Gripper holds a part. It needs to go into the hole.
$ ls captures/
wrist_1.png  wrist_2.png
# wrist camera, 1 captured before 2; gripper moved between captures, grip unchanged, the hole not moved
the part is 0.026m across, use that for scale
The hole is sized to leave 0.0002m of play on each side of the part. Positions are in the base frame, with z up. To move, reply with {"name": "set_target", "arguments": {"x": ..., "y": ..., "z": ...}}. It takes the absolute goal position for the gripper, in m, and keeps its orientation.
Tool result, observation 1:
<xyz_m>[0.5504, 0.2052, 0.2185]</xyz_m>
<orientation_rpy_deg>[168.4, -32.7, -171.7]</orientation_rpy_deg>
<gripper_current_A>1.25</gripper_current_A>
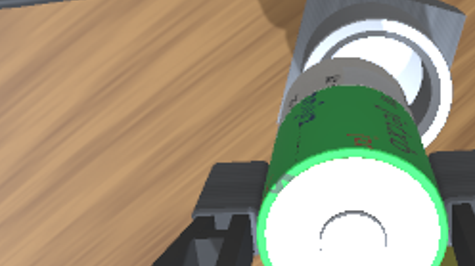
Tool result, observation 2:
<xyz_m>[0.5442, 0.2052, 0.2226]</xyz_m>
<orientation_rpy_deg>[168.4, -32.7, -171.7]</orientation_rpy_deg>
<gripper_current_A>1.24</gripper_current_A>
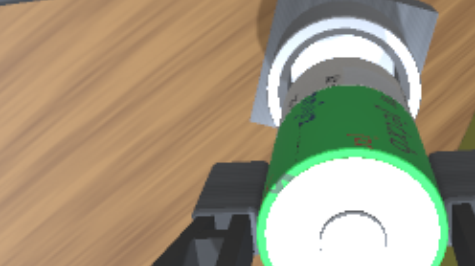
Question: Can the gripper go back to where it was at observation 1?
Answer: {"name": "set_target", "arguments": {"x": 0.5504, "y": 0.2052, "z": 0.2185}}
